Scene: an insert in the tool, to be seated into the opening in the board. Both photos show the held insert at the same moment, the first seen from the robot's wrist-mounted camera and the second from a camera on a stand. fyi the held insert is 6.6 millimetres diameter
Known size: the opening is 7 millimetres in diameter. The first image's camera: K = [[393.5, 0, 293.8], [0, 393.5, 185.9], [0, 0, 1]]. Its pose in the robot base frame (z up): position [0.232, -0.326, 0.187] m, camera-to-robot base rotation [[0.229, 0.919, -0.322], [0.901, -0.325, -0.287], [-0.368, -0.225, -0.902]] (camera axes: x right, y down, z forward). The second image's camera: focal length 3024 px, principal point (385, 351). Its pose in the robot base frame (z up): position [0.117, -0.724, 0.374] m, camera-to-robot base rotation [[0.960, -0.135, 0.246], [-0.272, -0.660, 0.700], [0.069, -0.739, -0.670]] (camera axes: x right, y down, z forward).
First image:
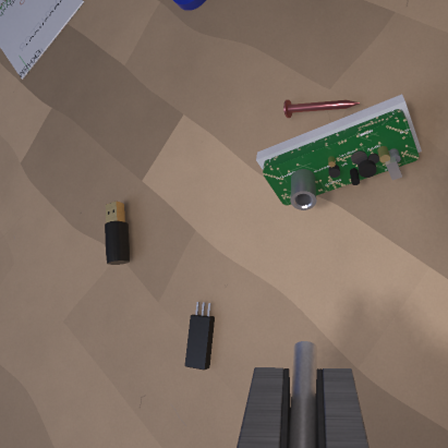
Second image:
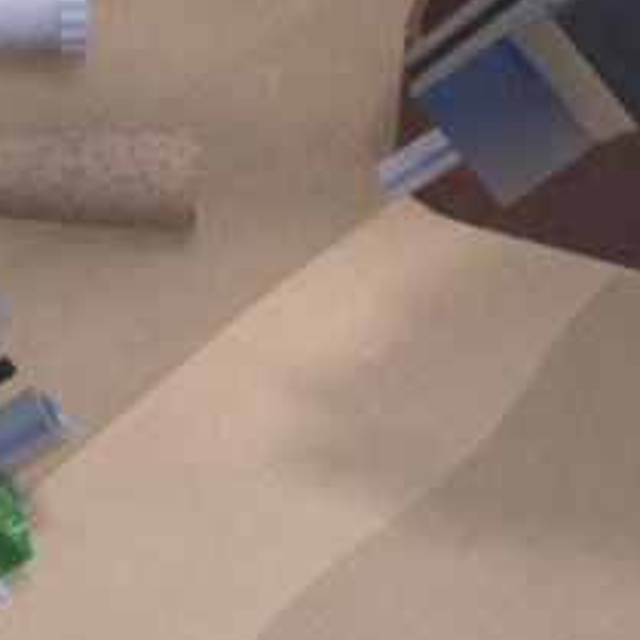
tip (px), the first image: (305, 347)
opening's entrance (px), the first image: (303, 200)
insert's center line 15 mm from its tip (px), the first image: (303, 401)
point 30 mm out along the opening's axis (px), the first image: (304, 256)
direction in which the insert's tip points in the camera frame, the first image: [0.05, -0.63, 0.78]
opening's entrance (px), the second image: (53, 412)
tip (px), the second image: (387, 183)
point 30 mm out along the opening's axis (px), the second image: (207, 317)
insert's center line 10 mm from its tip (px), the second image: (440, 149)
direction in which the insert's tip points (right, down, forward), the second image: [-0.83, 0.52, 0.20]
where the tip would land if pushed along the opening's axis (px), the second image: (42, 397)
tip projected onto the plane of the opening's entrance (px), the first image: (303, 195)
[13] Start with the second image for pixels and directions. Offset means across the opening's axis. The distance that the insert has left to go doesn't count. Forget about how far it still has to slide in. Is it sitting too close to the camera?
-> Yes
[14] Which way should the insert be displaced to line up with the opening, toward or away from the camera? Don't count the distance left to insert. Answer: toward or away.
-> away
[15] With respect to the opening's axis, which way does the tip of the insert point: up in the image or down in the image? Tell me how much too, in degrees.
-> down, 1 degree
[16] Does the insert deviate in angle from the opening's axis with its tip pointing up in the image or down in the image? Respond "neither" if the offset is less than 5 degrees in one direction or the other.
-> neither
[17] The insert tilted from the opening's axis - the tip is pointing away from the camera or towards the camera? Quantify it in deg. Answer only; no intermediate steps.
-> away, 3 degrees
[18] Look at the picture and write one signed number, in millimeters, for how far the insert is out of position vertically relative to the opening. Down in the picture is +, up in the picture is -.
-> -3.0 mm
